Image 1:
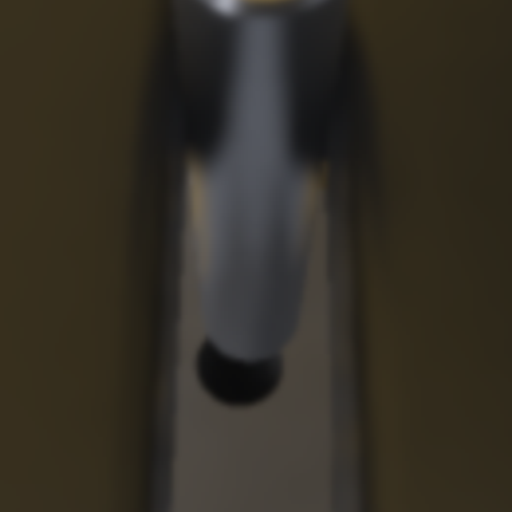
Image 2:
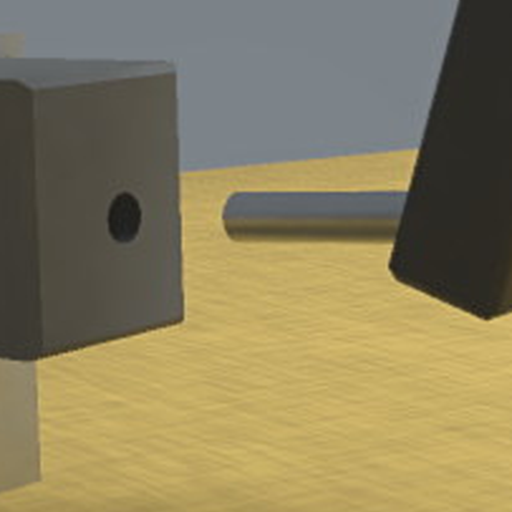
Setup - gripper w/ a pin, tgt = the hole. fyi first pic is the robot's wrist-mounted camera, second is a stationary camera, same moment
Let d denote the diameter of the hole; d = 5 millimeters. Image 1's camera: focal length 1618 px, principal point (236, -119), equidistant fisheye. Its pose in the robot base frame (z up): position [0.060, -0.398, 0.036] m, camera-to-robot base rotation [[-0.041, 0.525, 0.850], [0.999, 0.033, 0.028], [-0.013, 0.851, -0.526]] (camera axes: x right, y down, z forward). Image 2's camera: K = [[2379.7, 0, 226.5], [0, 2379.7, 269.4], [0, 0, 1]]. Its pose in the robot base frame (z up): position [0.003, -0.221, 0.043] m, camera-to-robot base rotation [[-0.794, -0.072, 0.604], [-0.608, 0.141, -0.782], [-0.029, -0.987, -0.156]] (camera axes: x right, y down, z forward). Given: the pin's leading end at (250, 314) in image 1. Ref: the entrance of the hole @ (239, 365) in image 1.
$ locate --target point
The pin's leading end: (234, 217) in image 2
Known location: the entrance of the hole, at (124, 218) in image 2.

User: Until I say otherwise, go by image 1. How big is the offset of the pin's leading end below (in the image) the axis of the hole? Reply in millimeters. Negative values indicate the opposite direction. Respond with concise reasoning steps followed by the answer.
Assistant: Tip at (250, 314), hole at (239, 365)
Gap along the axis ≈ 13.4 mm
Pushed straight in, it lands at (239, 380)
Its miss has a component of 14.9 px down in the image
Scale that way ≈ 16.94 px/mm
Offset = 14.9 / 16.94 = 0.9 mm
Answer: +0.9

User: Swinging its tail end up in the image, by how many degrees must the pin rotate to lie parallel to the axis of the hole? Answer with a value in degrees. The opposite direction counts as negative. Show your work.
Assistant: Tip at (250, 314)
30 mm back along its center line: (257, 91)
If it were straight, that would be at (297, 47)
The difference has a component of 43.9 px down in the image
At about 28.64 px/mm, that's 43.9 / 28.64 = 1.5 mm
Its tail end leans asin(1.5 / 30) = 3° that way, so its tip points up in the image
Answer: +3

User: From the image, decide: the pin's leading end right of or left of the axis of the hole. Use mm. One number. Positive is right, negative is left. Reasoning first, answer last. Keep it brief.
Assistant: Tip at (250, 314), hole at (239, 365)
Gap along the axis ≈ 13.4 mm
Pushed straight in, it lands at (239, 380)
Its miss has a component of 0.5 px left
Scale that way ≈ 17.74 px/mm
Offset = 0.5 / 17.74 = 0.0 mm
Answer: 0.0
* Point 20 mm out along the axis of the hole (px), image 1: (258, 254)
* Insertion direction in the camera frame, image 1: [-0.04, 0.52, 0.85]
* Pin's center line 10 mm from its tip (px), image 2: (325, 217)
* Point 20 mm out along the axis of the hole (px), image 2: (293, 231)
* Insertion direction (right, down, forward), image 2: [-0.79, -0.07, 0.60]
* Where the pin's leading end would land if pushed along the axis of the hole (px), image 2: (124, 209)
